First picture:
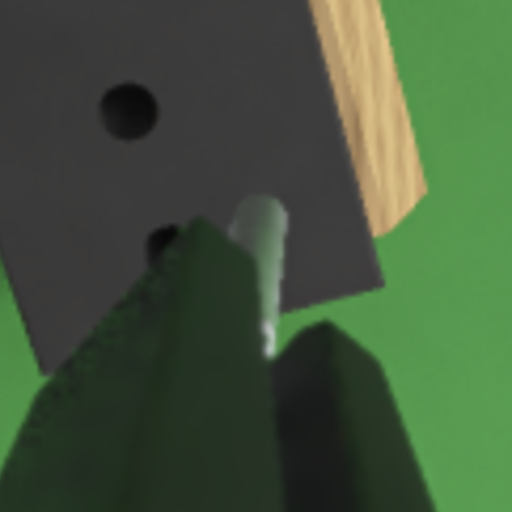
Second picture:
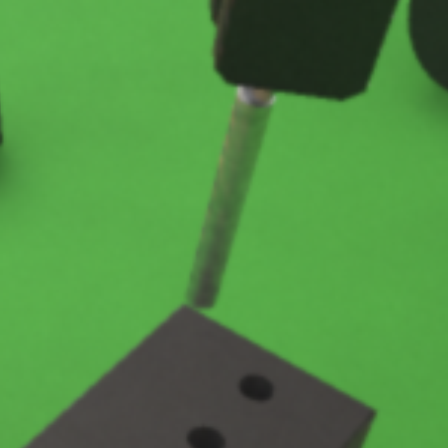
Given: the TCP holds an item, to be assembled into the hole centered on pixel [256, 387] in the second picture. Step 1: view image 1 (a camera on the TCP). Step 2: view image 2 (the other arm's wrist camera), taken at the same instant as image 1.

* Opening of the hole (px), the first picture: (172, 252)
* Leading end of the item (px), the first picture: (260, 217)
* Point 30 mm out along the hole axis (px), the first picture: (162, 417)
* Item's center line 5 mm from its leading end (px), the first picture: (257, 237)
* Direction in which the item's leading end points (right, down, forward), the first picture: [0.07, -0.36, 0.93]
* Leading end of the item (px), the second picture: (200, 300)
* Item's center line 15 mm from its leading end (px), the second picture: (230, 190)
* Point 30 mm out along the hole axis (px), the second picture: (327, 163)
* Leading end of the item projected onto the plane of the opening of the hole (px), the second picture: (181, 375)
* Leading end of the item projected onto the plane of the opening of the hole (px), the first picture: (255, 171)
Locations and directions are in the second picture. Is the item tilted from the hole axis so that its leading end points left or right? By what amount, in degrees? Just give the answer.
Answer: Left, 1°
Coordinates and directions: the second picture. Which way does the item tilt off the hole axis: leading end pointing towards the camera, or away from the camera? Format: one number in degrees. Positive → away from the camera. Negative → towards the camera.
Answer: 5
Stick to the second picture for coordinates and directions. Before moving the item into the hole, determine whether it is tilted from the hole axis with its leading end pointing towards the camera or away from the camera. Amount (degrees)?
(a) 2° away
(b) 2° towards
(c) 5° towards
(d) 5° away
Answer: d
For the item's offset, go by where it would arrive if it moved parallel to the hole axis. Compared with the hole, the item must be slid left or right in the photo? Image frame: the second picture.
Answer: Right
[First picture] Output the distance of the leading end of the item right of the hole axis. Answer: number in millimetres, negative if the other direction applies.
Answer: 6.4
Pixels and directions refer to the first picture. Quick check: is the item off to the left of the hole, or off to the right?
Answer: It's off to the right.
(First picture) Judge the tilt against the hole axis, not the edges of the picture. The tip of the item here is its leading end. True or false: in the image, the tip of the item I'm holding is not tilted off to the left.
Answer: True
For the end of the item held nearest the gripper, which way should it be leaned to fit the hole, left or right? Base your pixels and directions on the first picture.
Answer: right
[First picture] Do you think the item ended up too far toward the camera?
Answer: Yes
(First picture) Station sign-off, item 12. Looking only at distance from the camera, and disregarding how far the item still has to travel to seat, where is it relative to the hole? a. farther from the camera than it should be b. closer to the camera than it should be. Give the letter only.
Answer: b
